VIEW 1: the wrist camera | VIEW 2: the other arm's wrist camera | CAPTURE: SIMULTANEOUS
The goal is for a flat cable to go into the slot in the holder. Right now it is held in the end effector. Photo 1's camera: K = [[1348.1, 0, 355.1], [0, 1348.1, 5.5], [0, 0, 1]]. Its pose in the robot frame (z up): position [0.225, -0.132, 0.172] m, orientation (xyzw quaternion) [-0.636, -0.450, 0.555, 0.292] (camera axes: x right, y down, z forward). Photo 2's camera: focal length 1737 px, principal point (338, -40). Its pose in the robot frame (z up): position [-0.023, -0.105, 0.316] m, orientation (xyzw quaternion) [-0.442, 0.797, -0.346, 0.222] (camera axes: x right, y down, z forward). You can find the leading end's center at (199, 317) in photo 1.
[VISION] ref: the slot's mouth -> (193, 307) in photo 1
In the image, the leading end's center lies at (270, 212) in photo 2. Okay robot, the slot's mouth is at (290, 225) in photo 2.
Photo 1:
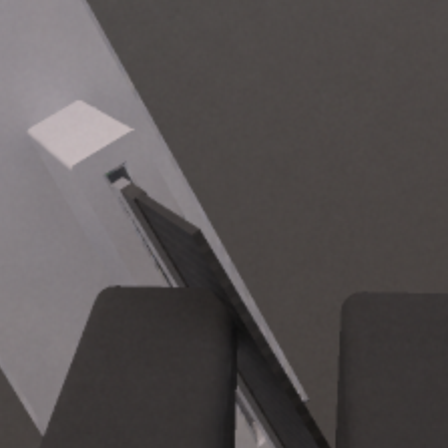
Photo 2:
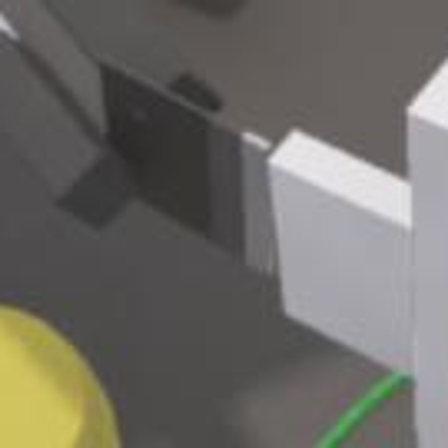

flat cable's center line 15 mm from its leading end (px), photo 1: (245, 359)
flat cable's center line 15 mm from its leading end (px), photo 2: (184, 165)
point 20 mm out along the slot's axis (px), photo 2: (175, 169)
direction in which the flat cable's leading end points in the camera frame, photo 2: [0.83, 0.39, -0.40]
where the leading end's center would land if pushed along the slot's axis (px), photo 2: (291, 222)
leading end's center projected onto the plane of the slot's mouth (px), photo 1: (188, 307)

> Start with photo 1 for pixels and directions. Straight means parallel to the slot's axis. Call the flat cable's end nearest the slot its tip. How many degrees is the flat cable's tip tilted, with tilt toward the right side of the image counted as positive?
2°

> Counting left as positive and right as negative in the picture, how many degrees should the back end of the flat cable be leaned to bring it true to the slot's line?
-2°

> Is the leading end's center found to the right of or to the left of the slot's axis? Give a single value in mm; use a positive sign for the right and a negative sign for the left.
-0.4

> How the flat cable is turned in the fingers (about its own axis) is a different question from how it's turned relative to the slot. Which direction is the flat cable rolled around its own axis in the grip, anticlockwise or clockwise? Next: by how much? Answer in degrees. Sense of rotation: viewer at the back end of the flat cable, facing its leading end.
33 degrees anticlockwise

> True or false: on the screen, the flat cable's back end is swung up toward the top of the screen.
True

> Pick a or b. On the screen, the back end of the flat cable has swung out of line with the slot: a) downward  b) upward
b

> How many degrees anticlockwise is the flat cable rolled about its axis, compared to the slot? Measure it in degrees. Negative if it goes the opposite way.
1
